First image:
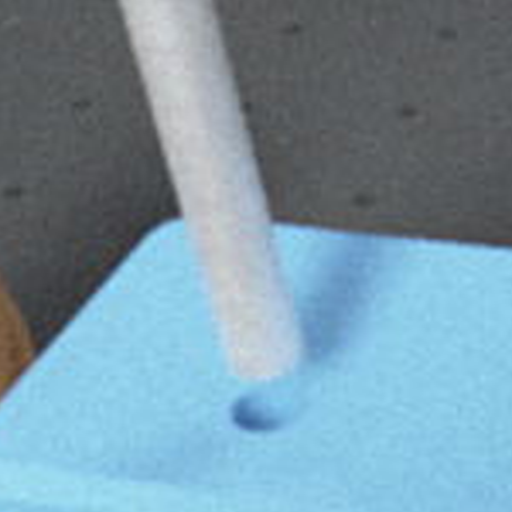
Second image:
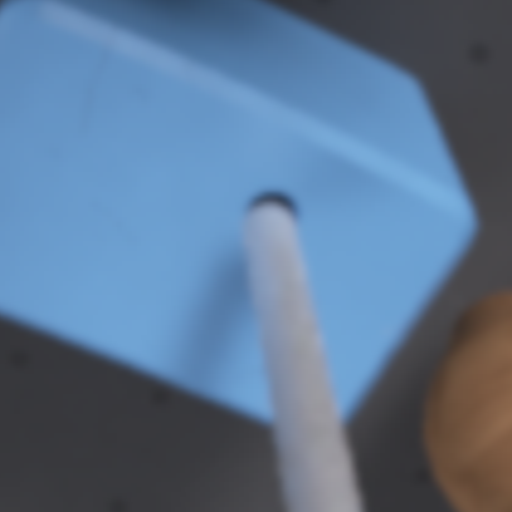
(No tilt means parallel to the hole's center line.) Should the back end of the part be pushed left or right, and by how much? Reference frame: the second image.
Left, 2°
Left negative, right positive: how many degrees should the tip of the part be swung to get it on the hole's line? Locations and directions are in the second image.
2°
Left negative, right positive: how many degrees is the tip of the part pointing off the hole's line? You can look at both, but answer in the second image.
-2°
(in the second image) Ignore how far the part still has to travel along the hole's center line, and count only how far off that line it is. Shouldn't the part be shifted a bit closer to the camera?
No
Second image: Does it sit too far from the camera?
No.
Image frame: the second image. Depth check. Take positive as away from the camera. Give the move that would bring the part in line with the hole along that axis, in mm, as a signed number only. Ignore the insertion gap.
+1.1
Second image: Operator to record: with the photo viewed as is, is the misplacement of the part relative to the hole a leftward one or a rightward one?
Leftward
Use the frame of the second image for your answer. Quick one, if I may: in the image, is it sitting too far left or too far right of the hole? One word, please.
left
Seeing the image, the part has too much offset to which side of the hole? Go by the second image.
The left
